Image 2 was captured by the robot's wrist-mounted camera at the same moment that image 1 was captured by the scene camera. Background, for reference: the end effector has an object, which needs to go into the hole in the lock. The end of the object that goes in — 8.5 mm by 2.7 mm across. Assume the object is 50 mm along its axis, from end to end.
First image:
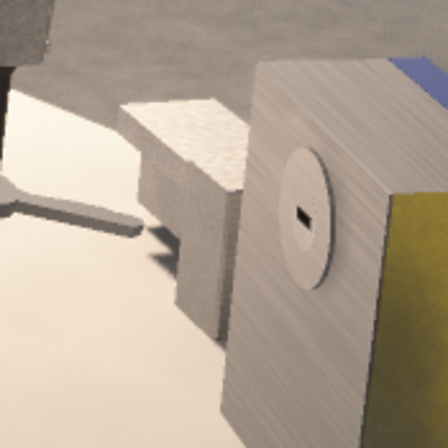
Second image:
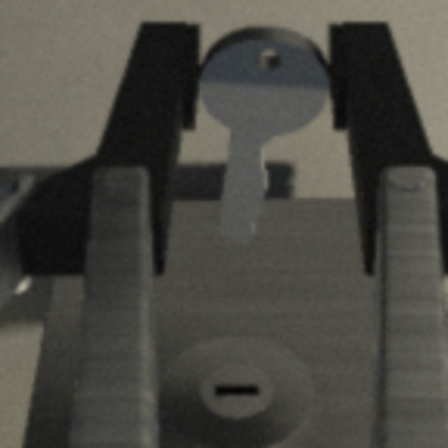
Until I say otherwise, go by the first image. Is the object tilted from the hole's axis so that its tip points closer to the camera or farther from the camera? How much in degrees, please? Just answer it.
0.2° closer

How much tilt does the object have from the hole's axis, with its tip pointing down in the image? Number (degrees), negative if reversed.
13.8
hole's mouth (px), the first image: (304, 218)
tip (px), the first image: (141, 227)
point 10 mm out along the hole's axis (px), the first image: (261, 219)
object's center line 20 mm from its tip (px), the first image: (54, 207)
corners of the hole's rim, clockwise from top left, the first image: (298, 204), (311, 219), (310, 232), (296, 217)
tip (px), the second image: (239, 237)
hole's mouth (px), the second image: (237, 390)
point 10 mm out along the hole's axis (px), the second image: (237, 352)
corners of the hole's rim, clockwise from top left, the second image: (214, 385), (258, 384), (259, 395), (215, 396)
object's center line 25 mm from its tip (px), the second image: (254, 143)
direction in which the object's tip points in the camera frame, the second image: [-0.12, 0.79, 0.61]
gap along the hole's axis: 3.7 cm
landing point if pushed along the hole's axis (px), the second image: (238, 386)
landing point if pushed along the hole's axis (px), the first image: (303, 222)
